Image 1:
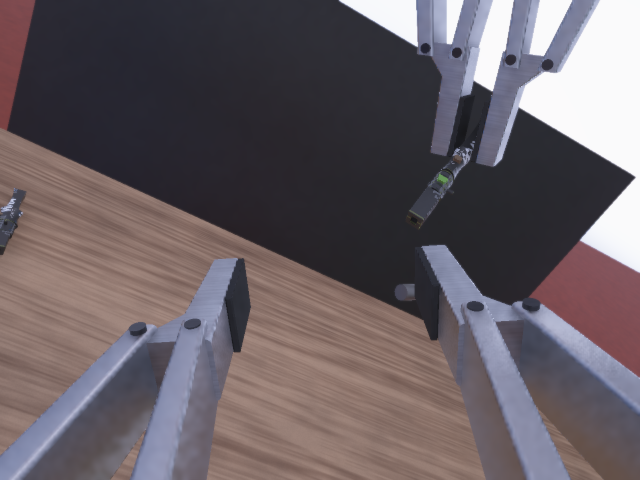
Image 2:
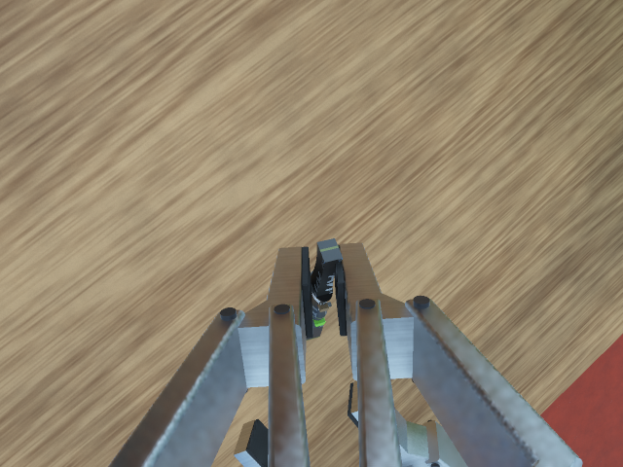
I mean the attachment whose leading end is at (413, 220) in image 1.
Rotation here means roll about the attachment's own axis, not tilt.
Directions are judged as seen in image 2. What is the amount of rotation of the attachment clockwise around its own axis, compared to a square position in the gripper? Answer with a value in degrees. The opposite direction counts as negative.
-15
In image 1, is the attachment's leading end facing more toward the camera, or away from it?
Toward
